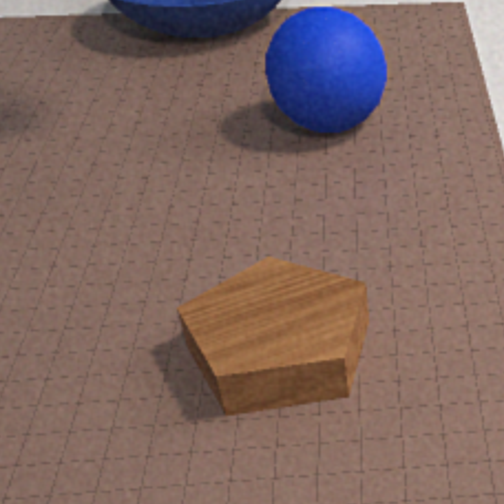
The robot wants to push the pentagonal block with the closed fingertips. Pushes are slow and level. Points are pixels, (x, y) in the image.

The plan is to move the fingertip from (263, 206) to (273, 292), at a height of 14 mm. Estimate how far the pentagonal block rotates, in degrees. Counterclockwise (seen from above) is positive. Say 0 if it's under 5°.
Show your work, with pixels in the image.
In the image, it goes mostly down.
The center of mass is at (278, 333). Projected to the push's height, it's at (276, 324).
The push's line passes through the center of mass.
Pushing down, through the center of mass, slides it with almost no turn.
Answer: 0
